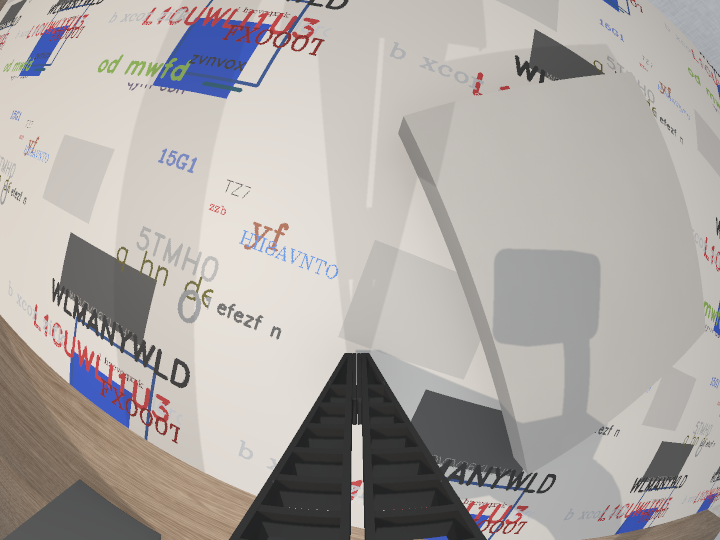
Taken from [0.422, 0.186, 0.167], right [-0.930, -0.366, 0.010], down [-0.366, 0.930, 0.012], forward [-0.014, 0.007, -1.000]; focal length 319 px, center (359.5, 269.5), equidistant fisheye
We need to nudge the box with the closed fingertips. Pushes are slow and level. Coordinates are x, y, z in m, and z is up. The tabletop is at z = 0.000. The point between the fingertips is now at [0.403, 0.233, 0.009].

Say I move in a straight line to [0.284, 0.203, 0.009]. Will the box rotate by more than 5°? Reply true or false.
true

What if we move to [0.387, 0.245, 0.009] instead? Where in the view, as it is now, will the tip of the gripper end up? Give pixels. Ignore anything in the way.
[377, 394]

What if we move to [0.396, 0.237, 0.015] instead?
[366, 380]

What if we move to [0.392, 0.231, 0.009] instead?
[378, 369]

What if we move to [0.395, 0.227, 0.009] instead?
[375, 359]
